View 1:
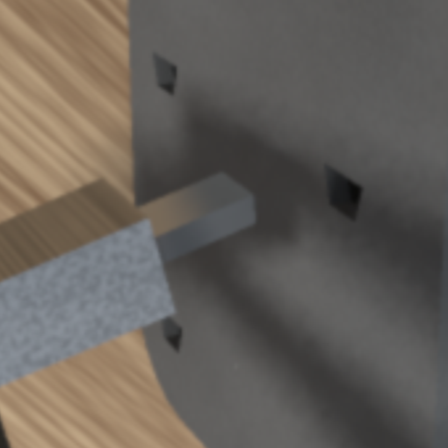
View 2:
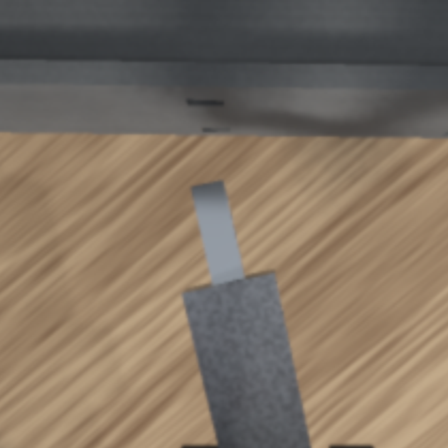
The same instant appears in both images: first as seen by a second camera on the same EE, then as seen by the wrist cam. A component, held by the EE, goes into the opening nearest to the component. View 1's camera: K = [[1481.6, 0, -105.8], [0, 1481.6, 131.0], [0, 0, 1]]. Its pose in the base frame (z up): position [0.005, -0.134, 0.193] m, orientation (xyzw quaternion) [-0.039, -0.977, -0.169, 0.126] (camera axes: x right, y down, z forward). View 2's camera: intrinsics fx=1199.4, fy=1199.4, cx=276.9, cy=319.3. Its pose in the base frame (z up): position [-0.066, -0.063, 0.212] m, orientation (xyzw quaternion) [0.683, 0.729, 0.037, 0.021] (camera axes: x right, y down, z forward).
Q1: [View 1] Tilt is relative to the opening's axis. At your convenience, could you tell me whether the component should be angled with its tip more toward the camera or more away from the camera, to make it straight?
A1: Away
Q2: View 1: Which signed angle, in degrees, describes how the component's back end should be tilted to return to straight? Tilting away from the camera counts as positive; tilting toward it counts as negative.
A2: -6.0°
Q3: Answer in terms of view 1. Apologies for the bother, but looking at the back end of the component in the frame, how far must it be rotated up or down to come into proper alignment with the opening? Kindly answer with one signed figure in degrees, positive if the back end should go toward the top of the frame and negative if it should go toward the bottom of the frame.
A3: +11.6°
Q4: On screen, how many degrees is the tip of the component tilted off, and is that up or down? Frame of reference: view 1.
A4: 11.6°, up
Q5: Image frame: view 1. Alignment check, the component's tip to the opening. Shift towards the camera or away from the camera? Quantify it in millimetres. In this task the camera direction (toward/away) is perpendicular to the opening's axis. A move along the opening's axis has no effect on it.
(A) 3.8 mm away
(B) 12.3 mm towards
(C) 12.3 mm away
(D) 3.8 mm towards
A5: D
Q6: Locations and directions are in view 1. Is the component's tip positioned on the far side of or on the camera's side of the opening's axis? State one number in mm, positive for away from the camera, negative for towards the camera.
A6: +3.8
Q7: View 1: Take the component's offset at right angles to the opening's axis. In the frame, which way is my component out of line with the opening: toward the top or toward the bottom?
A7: top
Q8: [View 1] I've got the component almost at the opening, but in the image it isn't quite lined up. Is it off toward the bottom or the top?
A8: top
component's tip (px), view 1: [242, 198]
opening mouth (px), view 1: [342, 194]
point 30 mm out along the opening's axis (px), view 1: [88, 244]
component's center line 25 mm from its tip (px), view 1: [39, 286]
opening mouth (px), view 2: [205, 102]
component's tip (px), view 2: [207, 183]
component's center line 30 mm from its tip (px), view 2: [257, 406]
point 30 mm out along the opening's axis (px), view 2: [203, 339]
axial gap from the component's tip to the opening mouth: 10.0 mm
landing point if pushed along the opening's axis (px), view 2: [208, 106]
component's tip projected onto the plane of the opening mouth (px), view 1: [323, 183]
